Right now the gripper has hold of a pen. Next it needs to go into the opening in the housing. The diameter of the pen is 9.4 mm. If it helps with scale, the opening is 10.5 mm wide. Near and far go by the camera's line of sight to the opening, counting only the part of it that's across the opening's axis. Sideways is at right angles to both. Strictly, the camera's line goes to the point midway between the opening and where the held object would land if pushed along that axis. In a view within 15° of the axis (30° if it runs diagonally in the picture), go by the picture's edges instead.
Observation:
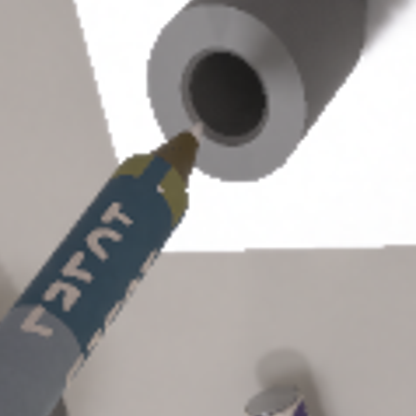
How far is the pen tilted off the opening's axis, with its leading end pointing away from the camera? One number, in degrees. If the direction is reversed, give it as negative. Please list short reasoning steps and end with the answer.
If it were straight, the pen would be seen about 32° from end-on
It's seen about 37° from end-on
Its tail end leans 37 - 32 = 5° away from the camera, so its leading end points towards the camera
So: -5
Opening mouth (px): (224, 98)
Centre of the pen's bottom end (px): (199, 126)
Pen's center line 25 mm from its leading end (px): (119, 237)
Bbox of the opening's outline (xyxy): [187, 54, 262, 139]
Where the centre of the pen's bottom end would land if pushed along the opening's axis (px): (223, 98)
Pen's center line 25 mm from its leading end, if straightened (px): (120, 220)
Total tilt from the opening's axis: 5°
